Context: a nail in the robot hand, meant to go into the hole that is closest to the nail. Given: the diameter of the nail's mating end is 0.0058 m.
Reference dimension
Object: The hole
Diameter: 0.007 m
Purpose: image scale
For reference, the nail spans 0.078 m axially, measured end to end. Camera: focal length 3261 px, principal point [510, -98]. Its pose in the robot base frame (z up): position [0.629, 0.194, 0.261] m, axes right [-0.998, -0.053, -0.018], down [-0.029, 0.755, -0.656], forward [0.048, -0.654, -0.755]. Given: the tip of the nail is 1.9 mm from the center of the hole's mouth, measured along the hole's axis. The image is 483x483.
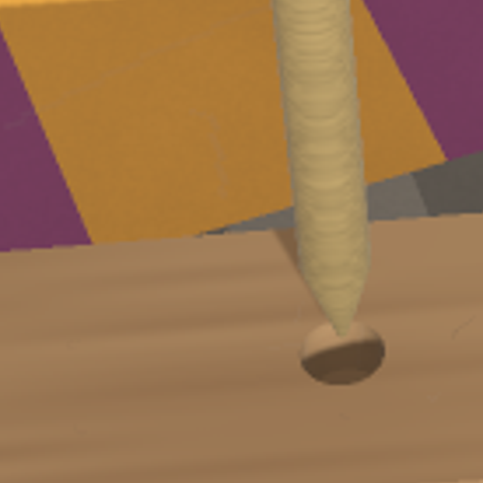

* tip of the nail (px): [342, 333]
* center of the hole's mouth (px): [342, 352]
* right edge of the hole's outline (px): [384, 348]
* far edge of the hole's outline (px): [339, 320]
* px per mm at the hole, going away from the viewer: 9.3
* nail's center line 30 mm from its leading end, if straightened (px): [317, 72]
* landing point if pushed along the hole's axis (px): [343, 348]

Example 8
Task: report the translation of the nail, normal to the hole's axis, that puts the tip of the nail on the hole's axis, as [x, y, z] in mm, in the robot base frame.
[0.1, 0.4, 0.1]

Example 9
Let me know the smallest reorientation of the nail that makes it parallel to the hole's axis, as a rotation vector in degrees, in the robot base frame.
[0, 0, 0]
